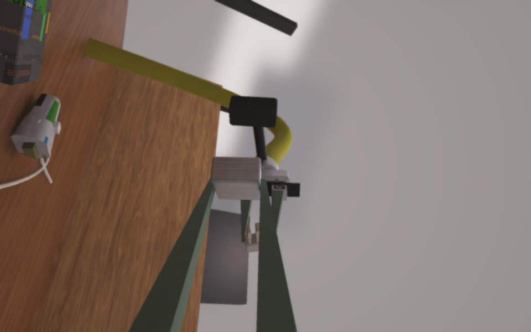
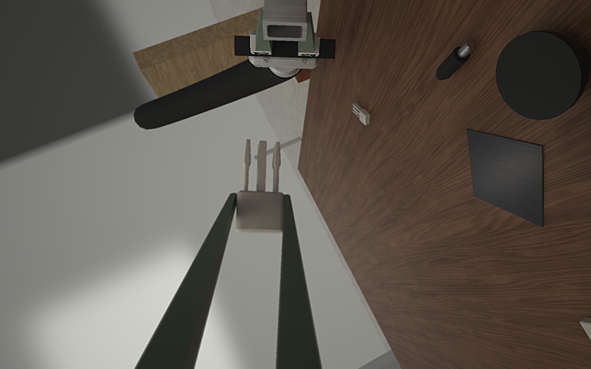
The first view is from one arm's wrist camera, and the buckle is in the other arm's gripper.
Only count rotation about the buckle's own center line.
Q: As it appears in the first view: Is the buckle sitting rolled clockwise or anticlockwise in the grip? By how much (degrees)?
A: 11° anticlockwise
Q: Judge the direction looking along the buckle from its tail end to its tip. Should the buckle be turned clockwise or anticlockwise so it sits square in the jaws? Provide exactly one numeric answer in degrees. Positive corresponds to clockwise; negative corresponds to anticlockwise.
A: -11
